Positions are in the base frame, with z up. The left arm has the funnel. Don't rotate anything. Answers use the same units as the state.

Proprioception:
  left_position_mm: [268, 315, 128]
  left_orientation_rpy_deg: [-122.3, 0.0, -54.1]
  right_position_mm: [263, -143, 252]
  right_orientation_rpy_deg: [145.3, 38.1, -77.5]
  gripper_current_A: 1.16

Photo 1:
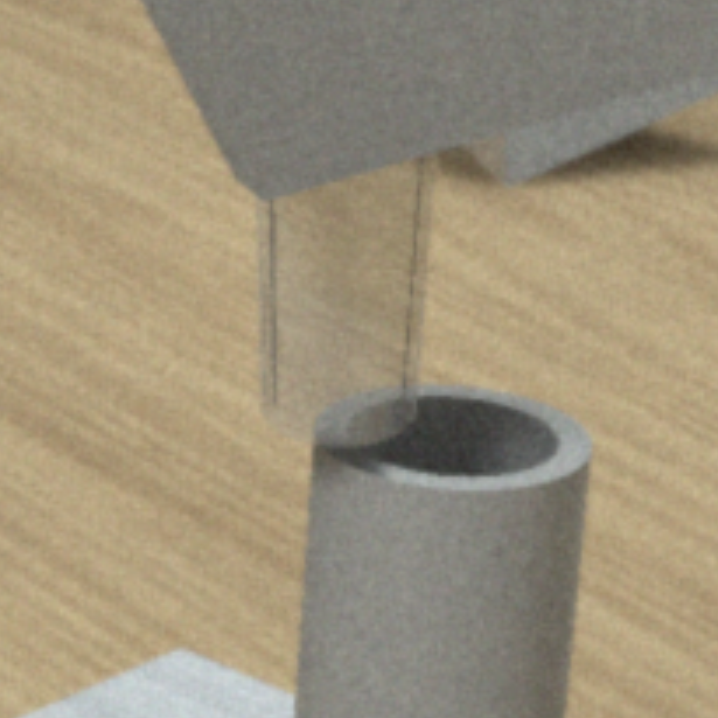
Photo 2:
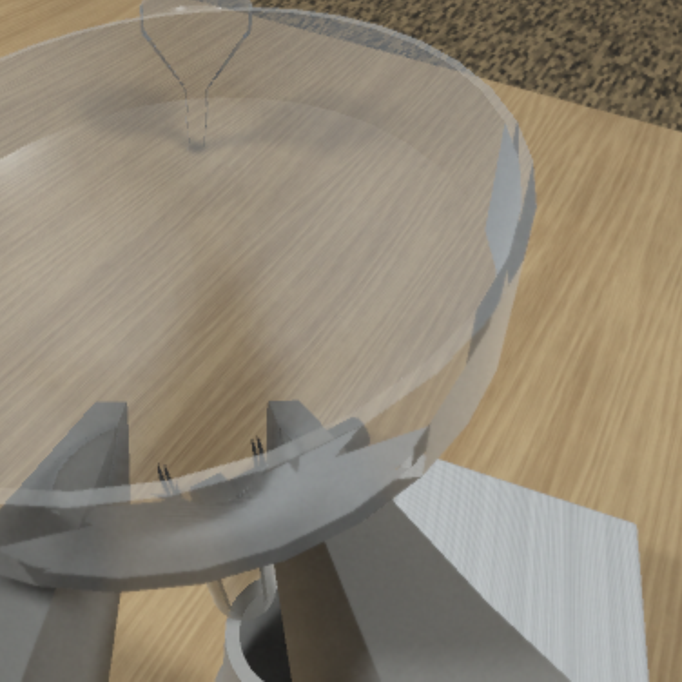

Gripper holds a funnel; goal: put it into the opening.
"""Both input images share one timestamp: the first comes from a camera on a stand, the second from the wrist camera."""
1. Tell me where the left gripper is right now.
[268, 315, 128]
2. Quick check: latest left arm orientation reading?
[-122.3, 0.0, -54.1]
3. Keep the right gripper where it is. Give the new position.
[263, -143, 252]
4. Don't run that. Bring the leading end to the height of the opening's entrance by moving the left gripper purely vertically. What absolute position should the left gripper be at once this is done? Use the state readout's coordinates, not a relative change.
[268, 315, 125]
